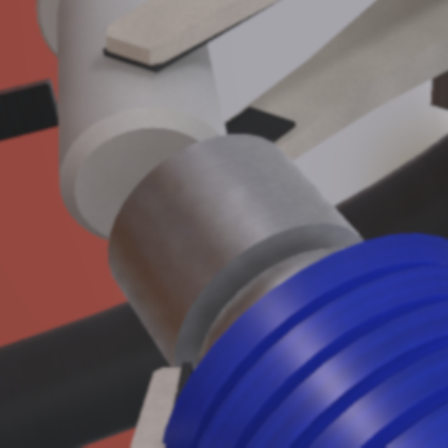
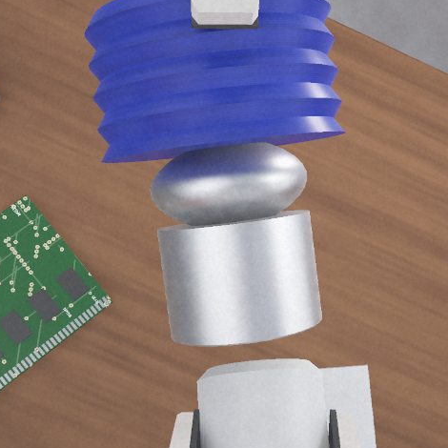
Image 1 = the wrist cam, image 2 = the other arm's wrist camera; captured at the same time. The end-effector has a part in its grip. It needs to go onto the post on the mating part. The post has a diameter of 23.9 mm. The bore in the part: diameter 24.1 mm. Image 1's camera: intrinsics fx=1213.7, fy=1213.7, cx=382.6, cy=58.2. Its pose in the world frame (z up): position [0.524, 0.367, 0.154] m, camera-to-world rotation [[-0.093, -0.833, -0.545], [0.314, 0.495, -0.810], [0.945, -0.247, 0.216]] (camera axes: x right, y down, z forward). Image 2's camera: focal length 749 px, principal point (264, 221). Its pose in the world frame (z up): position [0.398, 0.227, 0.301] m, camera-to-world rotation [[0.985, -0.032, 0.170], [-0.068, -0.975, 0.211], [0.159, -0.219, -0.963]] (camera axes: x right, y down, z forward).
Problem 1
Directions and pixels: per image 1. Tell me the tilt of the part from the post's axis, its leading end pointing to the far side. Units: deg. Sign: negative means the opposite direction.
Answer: -4
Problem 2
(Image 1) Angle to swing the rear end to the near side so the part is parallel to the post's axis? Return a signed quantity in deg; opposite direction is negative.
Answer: 4
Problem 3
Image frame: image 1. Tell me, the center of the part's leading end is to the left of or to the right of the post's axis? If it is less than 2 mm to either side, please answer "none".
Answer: Right
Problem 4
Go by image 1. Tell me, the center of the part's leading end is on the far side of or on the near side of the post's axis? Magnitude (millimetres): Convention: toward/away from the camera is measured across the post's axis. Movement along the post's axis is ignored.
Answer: Far side, 2.1 mm
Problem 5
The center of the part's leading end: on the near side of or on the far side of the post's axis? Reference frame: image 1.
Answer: Far side
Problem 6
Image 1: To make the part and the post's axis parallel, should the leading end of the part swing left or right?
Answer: Right
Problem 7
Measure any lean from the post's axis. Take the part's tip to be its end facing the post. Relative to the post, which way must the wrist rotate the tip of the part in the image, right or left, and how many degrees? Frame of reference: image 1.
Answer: Right, 20 degrees
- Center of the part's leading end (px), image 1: (205, 220)
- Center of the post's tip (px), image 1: (148, 187)
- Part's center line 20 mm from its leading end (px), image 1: (277, 315)
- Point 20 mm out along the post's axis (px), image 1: (160, 284)
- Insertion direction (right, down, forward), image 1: [-0.23, -0.52, 0.83]
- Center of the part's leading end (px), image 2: (247, 327)
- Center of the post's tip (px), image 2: (258, 366)
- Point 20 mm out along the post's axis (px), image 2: (250, 265)
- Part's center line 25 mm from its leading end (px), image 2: (230, 194)
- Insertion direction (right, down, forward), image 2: [0.08, 0.95, -0.30]
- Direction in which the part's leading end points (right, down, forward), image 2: [0.12, 0.99, 0.06]
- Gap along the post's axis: 6.5 mm
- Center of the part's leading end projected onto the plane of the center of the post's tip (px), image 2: (249, 362)
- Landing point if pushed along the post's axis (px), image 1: (200, 191)
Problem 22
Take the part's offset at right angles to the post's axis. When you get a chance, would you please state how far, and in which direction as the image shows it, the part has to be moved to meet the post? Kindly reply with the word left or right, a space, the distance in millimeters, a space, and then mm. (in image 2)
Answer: right 1.6 mm
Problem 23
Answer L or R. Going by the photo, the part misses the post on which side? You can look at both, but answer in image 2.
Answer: L
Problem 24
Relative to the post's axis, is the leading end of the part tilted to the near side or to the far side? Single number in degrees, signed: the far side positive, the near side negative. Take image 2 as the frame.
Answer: 20
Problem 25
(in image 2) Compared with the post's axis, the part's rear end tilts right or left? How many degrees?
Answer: Left, 3°
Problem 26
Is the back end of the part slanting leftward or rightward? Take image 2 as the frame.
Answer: It slants leftward.
